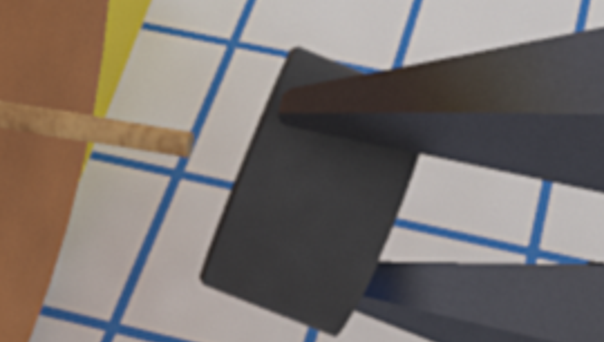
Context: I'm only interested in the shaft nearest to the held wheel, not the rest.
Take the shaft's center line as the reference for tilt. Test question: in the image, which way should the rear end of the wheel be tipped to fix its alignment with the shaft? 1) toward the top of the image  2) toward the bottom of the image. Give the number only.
1

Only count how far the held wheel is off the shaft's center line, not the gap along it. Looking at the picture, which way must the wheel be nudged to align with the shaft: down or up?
Up

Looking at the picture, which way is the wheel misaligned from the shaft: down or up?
Down

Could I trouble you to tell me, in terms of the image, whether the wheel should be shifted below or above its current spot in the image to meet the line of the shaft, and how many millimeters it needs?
Above, 1 mm

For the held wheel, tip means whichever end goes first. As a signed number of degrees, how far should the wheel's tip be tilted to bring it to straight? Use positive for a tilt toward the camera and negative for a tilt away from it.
-10°

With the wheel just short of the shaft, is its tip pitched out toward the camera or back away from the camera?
Out toward the camera

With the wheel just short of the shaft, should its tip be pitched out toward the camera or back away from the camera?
Back away from the camera
